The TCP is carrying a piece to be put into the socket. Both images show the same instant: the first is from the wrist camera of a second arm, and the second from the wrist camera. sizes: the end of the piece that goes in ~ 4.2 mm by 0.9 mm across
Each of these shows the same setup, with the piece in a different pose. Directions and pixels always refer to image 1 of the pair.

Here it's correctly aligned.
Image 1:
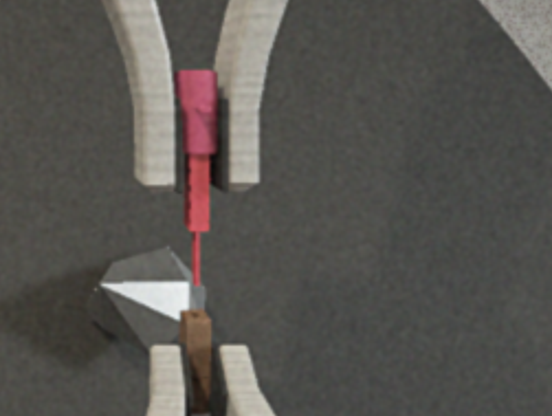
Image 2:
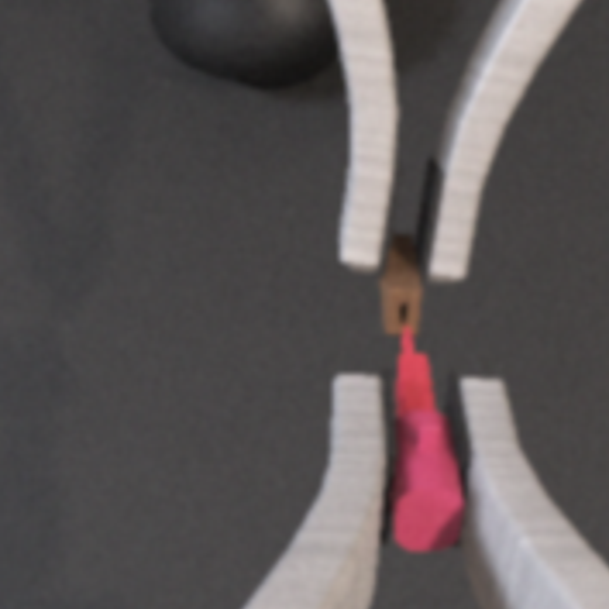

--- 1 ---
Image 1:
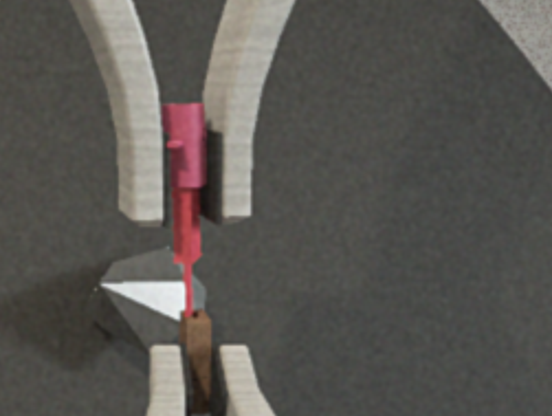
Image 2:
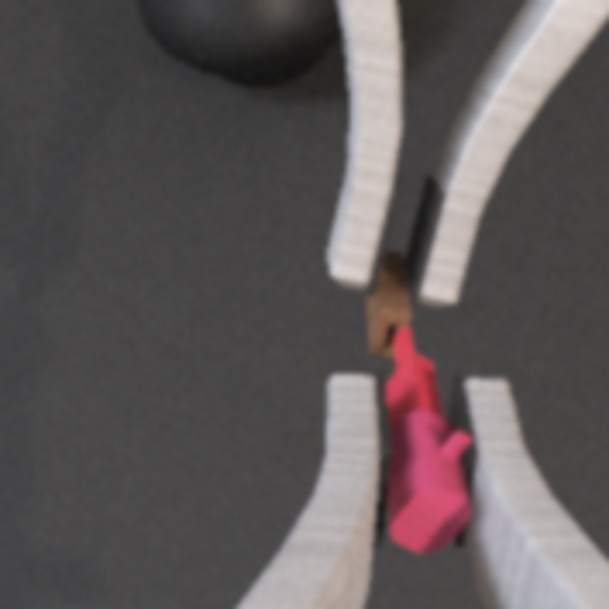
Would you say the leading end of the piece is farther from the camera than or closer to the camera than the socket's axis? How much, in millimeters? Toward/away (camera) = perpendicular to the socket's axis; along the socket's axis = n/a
0.8 mm closer
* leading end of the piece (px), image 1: (188, 314)
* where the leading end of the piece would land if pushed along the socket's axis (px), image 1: (188, 315)
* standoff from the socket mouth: 0.2 mm

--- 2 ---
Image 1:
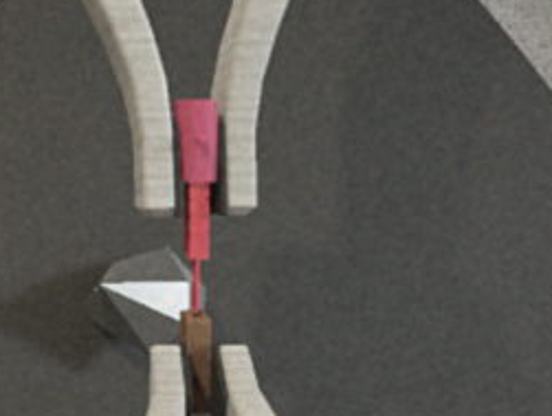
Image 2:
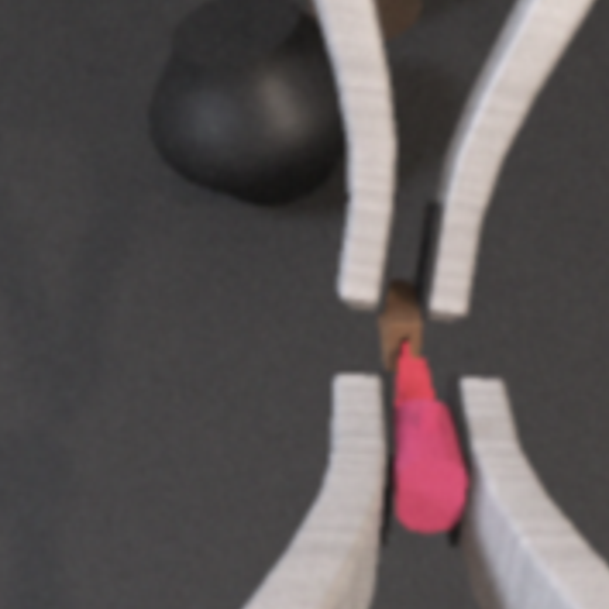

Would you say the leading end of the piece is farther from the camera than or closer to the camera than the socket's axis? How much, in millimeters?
0.0 mm

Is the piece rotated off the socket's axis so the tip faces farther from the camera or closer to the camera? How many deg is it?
0°
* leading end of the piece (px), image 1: (195, 309)
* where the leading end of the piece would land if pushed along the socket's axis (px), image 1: (195, 314)
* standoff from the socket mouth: 1.2 mm

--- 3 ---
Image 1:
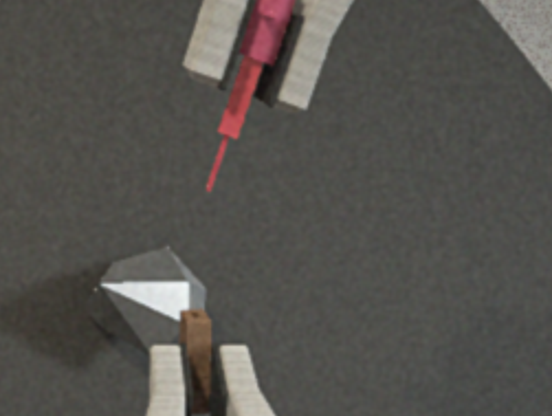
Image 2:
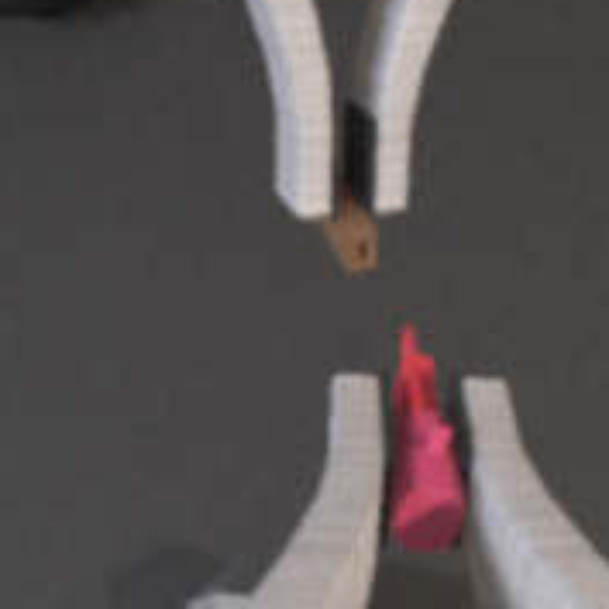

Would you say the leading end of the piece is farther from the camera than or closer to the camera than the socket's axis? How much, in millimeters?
1.7 mm closer

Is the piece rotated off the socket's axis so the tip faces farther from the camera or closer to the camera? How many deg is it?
4° farther
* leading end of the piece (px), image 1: (208, 189)
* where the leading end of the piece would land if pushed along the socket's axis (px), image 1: (206, 316)
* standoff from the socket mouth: 29.5 mm

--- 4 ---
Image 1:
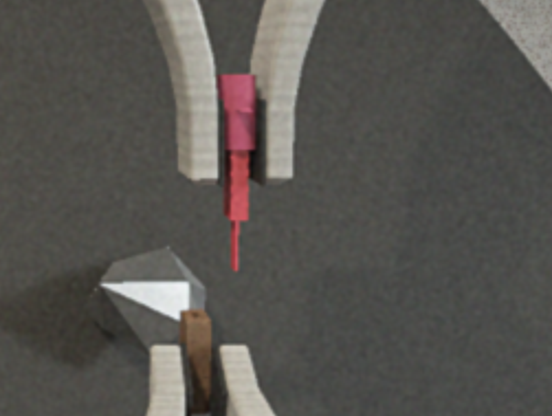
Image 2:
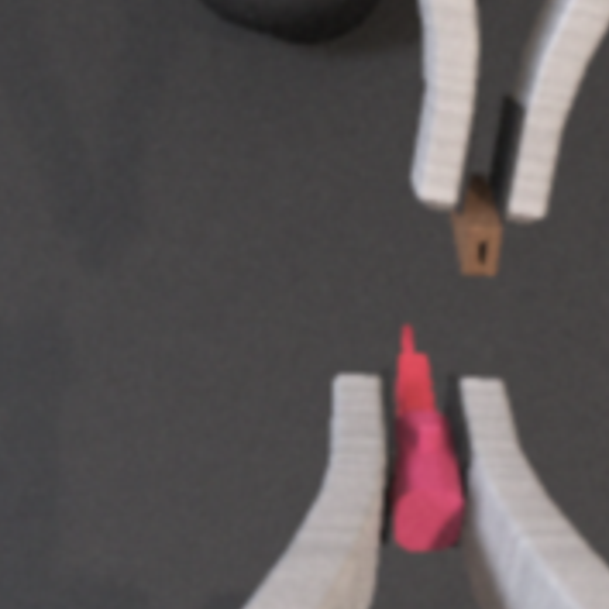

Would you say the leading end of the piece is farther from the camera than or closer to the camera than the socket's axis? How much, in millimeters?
15.0 mm farther

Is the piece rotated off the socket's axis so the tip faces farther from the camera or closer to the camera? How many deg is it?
2° farther
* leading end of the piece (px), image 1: (234, 268)
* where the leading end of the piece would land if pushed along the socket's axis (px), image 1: (233, 296)
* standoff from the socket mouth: 7.3 mm
